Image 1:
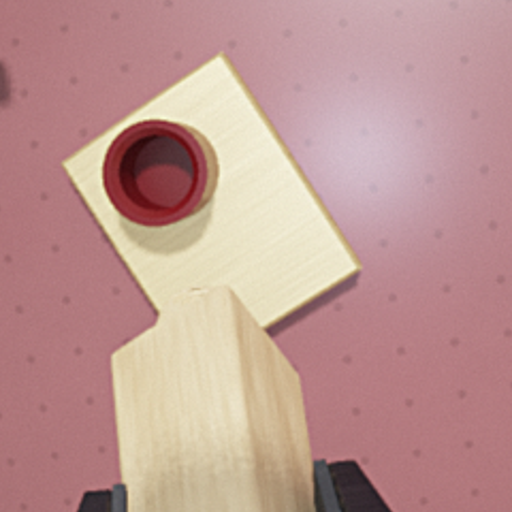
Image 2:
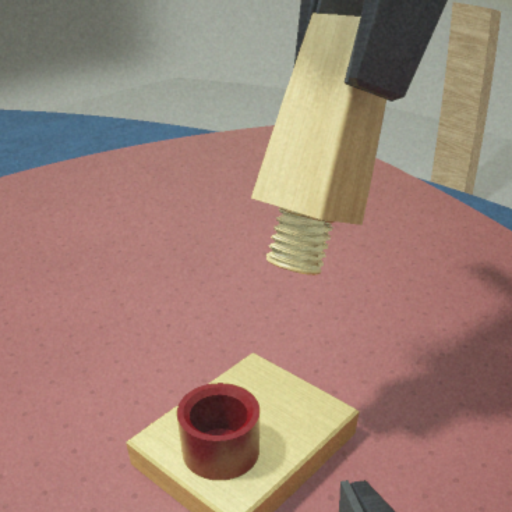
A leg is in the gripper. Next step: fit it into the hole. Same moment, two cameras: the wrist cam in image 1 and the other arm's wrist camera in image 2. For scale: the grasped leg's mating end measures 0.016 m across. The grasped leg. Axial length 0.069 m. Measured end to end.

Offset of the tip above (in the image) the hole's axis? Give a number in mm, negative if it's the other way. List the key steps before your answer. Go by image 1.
Tip at (201, 323), hole at (153, 173)
Gap along the axis ≈ 33.1 mm
Pushed straight in, it lands at (227, 293)
Its miss has a component of 120.7 px toward the bottom of the picture
Scale that way ≈ 4.66 px/mm
Offset = 120.7 / 4.66 = 25.9 mm
Answer: -25.9
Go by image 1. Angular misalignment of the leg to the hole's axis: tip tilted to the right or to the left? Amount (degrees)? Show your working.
Tip at (201, 323)
30 mm back along its center line: (212, 419)
If it were straight, that would be at (166, 363)
The difference has a component of 42.4 px to the right
At about 6.72 px/mm, that's 42.4 / 6.72 = 6.3 mm
Its tail end leans asin(6.3 / 30) = 12° that way, so its tip points to the left
Answer: 12° left
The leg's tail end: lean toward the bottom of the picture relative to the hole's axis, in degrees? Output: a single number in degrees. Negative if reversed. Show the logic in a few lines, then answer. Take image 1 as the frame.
Tip at (201, 323)
30 mm back along its center line: (212, 419)
If it were straight, that would be at (166, 363)
The difference has a component of 58.3 px toward the bottom of the picture
At about 6.59 px/mm, that's 58.3 / 6.59 = 8.8 mm
Its tail end leans asin(8.8 / 30) = 17° that way, so its tip points toward the top of the picture
Answer: 17
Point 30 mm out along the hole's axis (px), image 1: (116, 177)
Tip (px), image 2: (293, 266)
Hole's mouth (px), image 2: (218, 410)
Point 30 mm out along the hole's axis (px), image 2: (213, 321)
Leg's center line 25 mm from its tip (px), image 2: (316, 178)
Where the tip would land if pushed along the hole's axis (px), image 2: (288, 360)
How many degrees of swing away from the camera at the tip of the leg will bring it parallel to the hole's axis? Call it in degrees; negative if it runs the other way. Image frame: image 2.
17
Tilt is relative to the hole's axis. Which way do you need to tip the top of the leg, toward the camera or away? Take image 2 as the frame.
toward
